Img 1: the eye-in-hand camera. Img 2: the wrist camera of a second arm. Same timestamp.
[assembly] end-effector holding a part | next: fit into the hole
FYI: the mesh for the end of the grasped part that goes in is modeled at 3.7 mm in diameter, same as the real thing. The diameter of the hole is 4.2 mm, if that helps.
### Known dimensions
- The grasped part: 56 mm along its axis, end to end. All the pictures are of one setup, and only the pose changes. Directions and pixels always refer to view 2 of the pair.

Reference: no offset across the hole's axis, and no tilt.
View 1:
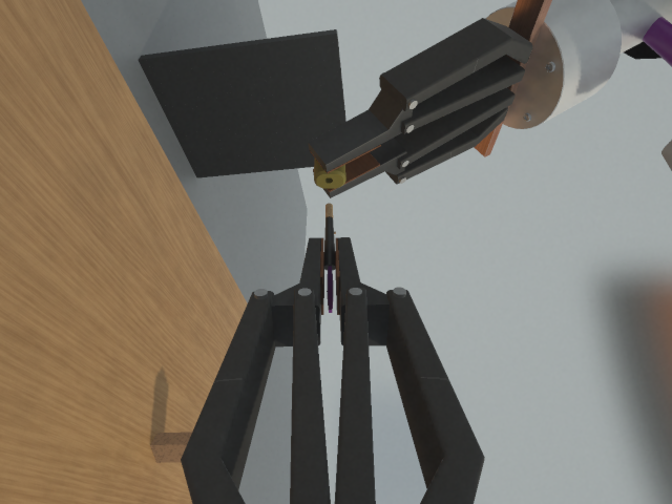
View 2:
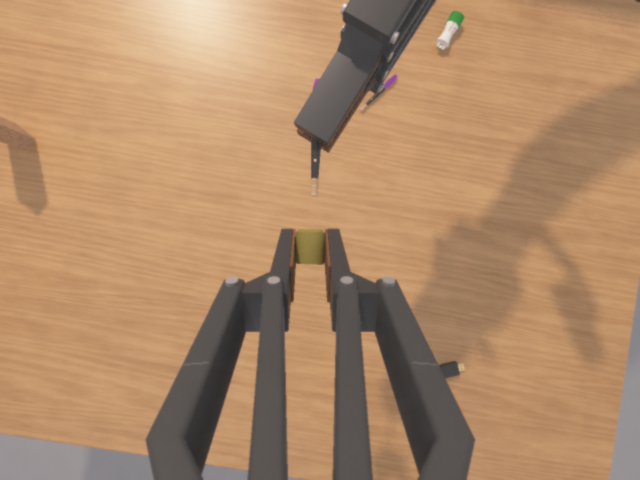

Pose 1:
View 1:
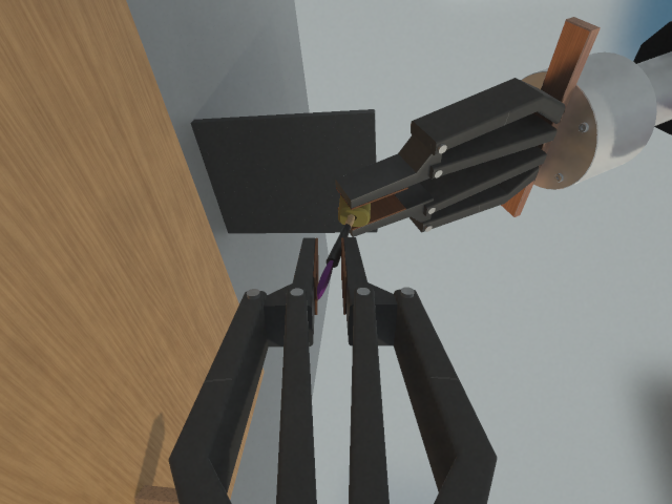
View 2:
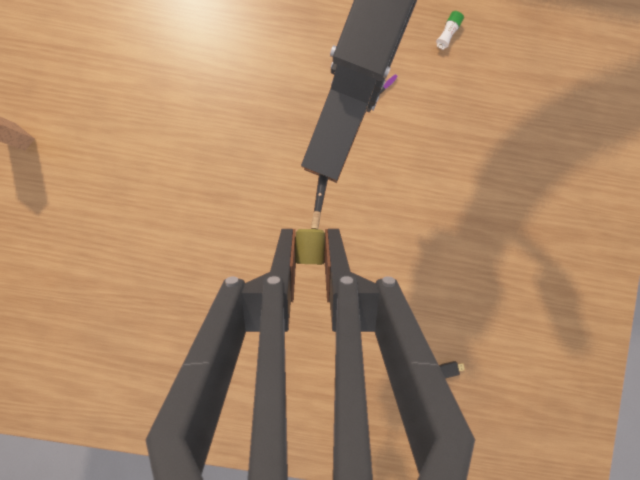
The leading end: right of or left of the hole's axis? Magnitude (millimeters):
right, 0.9 mm
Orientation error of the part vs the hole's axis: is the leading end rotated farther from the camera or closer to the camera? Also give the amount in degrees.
closer, 11 deg
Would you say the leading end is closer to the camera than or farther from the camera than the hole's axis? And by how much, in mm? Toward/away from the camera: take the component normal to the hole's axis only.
farther, 0.4 mm
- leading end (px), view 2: x=314, y=228

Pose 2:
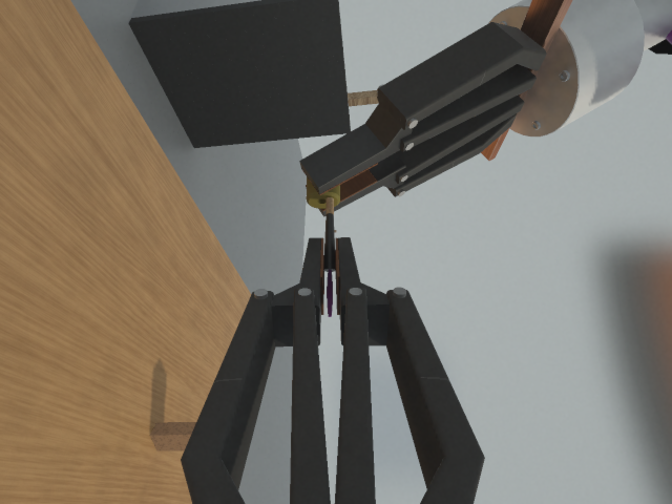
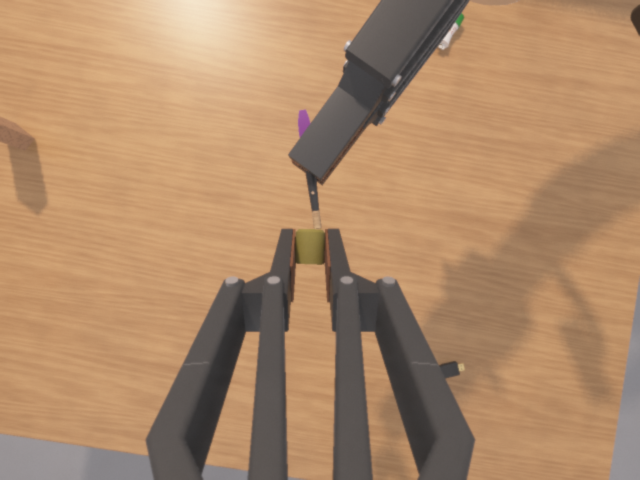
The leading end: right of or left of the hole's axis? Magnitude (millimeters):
right, 2.5 mm
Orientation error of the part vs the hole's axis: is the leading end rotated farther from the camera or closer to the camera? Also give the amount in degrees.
closer, 1 deg
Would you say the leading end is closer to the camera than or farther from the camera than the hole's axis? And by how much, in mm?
closer, 3.9 mm
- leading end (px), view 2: x=317, y=228

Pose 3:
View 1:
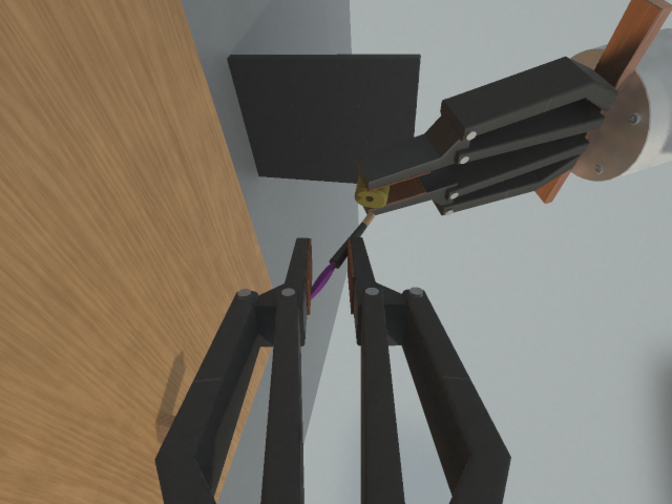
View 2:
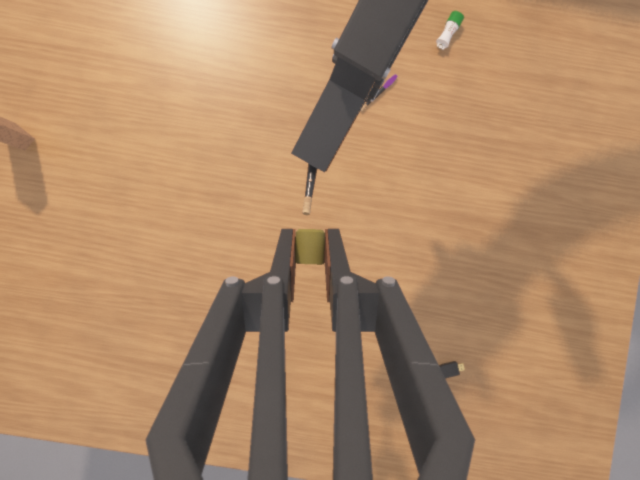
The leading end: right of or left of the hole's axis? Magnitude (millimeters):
left, 3.3 mm
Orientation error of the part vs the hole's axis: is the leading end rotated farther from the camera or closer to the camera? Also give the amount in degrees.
closer, 19 deg
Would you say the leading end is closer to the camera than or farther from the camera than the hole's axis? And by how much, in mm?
closer, 2.4 mm
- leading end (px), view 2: x=306, y=213

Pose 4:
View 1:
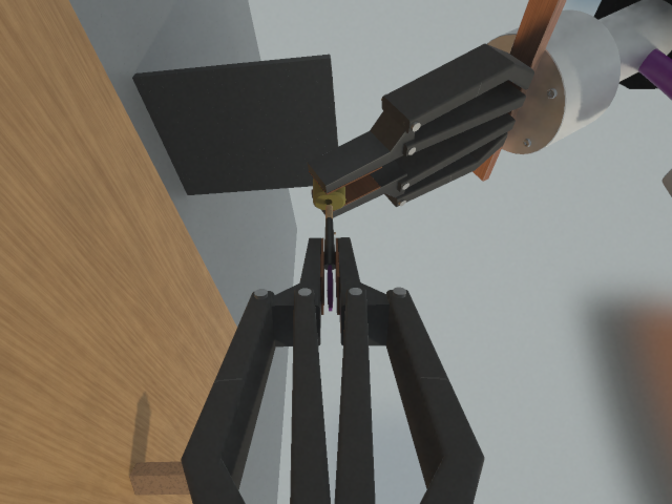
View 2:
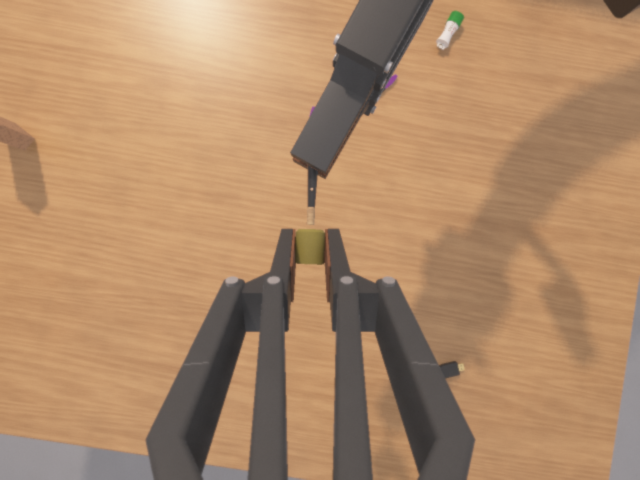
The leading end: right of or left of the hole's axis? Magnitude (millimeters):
left, 1.0 mm
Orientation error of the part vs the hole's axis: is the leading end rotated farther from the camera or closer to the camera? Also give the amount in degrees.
0 deg
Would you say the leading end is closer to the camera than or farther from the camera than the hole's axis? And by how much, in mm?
closer, 0.4 mm
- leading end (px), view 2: x=310, y=224
